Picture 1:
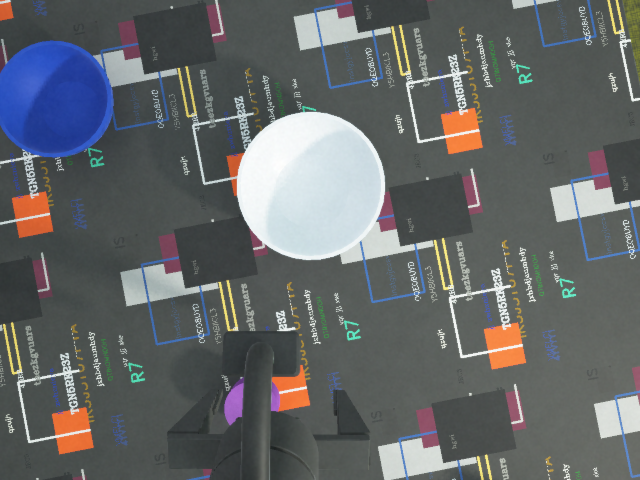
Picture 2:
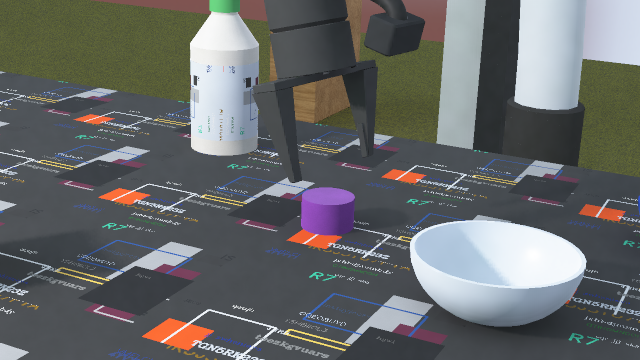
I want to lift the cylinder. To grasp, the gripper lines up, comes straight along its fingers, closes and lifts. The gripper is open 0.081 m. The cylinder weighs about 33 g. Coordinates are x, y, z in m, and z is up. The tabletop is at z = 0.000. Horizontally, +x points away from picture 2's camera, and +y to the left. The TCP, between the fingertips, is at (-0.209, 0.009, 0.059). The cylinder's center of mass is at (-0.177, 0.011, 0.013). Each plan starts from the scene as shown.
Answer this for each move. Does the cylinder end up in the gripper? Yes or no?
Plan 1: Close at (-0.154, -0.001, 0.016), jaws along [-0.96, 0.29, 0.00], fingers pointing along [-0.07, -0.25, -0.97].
No
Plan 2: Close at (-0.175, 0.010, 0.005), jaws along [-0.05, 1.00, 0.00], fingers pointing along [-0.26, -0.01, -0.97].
Yes
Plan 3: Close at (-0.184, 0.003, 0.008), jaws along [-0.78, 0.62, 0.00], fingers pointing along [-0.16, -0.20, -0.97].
Yes
